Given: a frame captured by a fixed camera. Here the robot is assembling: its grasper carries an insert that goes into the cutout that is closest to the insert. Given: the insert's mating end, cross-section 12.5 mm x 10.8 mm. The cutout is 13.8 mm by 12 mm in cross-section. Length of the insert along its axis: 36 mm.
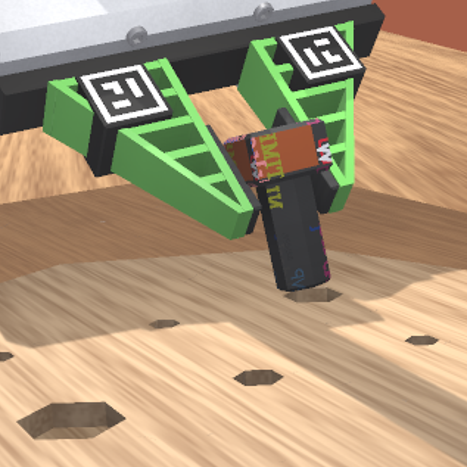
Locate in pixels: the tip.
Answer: (304, 286)
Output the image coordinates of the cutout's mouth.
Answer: (312, 294)
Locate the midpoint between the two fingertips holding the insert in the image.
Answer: (292, 211)
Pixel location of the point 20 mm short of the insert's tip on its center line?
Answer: (286, 199)
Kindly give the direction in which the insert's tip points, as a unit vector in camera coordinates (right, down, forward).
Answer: [0.22, 0.96, 0.18]
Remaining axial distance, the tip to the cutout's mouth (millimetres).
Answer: 1.2 mm
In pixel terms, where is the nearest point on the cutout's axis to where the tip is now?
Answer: (312, 288)
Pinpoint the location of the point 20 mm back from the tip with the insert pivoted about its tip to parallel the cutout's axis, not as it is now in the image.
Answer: (302, 199)
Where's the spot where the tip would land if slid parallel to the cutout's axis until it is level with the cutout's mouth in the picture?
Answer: (304, 291)
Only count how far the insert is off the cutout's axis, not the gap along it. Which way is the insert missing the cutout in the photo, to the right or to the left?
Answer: It's missing it to the left.
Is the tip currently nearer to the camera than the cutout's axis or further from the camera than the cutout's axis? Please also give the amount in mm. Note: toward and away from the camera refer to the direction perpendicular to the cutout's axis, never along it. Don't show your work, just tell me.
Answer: 2.3 mm further
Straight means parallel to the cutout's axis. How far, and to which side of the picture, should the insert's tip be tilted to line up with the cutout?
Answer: 10.5° to the left
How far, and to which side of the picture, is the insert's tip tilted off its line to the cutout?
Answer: 10.5° to the right
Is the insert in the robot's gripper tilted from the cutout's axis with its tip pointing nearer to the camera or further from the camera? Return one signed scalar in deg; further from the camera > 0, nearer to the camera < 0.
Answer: -8.0
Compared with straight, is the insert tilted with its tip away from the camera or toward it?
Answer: It's tilted with its tip toward the camera.
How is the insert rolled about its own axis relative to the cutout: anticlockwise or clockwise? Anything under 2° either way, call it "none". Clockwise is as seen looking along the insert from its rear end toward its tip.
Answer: clockwise
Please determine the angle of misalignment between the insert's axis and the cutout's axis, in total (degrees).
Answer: 13.2
